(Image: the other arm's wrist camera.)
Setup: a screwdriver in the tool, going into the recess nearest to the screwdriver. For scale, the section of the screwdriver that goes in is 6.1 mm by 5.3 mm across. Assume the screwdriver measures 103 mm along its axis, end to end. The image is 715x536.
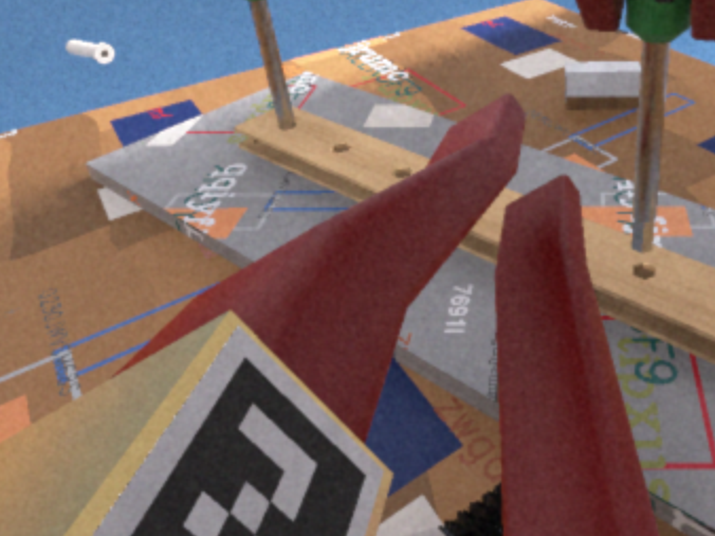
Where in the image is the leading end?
(641, 247)

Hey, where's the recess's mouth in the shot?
(643, 270)

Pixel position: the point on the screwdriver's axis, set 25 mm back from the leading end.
(647, 164)

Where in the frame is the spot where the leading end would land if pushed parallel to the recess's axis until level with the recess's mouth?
(639, 278)

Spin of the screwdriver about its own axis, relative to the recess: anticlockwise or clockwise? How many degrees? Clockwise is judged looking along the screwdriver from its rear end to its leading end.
Hard to tell from this view: probably between 9° clockwise and 24° anticlockwise. A closer look or another angle would help.

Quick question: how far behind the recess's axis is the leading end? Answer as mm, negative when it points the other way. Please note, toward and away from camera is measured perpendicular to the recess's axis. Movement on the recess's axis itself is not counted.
-3

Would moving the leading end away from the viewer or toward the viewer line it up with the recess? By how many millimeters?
3 mm away
